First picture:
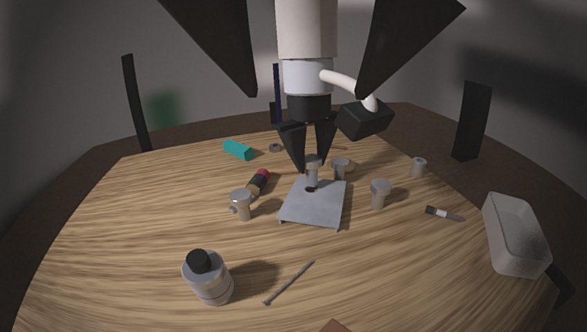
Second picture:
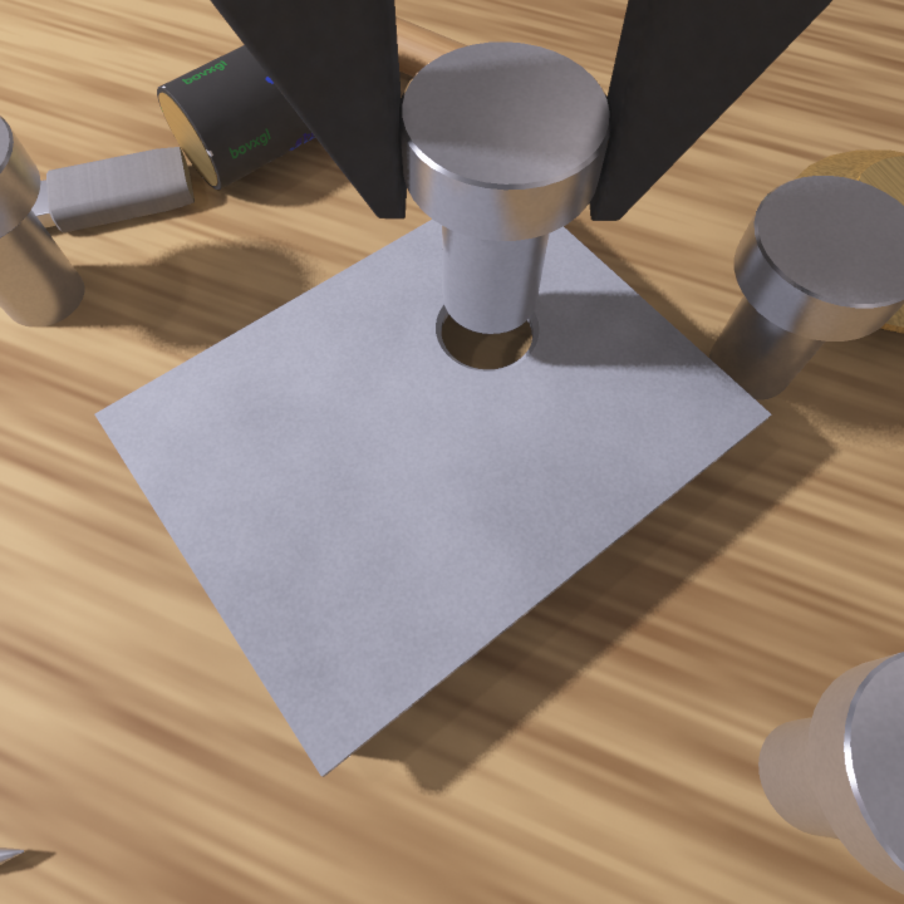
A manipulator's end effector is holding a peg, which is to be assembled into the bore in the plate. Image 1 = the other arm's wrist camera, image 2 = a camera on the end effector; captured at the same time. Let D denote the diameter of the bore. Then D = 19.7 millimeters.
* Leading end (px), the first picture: (311, 182)
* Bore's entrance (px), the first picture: (311, 188)
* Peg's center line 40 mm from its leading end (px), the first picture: (311, 159)
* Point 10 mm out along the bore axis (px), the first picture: (311, 183)
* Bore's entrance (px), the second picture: (487, 327)
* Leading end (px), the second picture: (490, 294)
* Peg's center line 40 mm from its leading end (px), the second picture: (504, 119)
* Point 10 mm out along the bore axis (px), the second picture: (489, 297)
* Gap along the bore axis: 11 mm
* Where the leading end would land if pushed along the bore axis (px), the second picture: (487, 327)
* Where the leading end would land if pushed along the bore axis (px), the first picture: (311, 188)
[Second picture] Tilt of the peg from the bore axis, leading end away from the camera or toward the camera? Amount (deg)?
0 degrees
